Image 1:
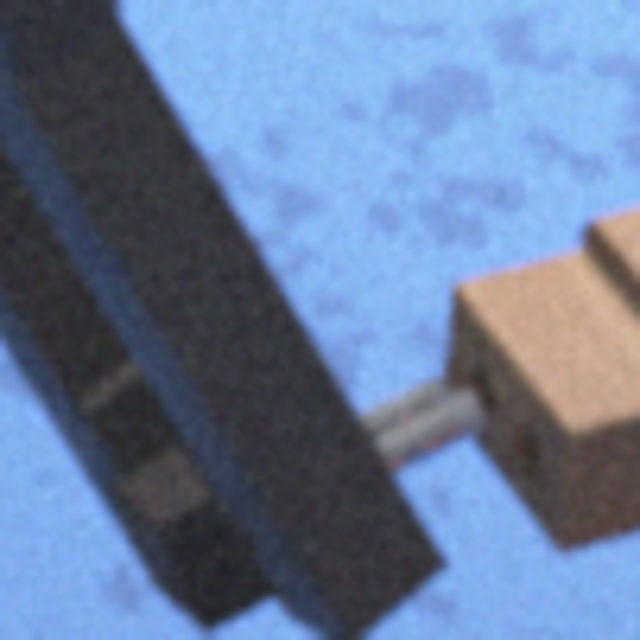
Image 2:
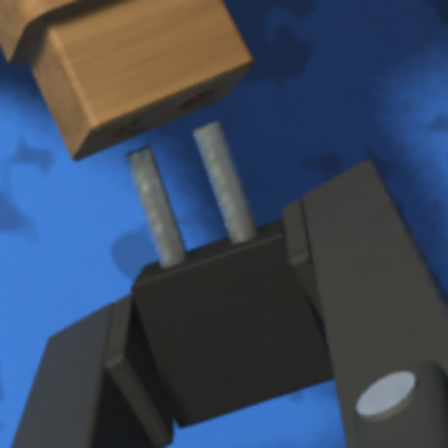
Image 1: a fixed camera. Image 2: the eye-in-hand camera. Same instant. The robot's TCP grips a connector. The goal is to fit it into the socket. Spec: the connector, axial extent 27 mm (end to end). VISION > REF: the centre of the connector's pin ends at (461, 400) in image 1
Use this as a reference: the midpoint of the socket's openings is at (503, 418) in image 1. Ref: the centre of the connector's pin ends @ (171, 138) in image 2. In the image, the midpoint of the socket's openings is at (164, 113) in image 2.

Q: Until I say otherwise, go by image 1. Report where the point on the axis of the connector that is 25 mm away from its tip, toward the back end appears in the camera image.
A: (177, 547)
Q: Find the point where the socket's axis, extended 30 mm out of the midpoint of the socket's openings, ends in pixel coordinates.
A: (154, 515)
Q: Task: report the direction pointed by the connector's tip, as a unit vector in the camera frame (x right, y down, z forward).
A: [0.89, -0.40, 0.21]
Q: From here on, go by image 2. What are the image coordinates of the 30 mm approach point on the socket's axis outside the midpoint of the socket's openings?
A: (294, 382)
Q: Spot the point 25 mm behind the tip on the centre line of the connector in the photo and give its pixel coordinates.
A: (253, 371)
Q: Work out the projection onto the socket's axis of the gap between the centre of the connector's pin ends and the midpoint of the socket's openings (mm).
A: 3.1 mm
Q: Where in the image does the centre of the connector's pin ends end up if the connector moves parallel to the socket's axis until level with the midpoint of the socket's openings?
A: (158, 112)
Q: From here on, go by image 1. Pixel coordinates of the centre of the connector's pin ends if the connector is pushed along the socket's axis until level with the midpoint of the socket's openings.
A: (497, 391)
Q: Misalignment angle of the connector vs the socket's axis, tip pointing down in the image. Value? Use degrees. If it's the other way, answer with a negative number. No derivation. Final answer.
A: -11
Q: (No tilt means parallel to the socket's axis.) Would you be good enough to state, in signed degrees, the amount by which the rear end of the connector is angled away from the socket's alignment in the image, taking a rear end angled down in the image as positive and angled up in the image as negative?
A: +11°
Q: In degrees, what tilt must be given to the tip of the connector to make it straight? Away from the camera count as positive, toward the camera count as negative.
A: +12°
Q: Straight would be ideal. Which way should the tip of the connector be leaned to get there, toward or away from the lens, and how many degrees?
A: Away from the lens, 12°
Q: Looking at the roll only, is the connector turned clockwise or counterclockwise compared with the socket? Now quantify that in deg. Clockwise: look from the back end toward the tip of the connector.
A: counterclockwise, 30 deg
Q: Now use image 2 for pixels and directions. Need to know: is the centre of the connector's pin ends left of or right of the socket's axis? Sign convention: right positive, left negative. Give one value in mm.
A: -0.5
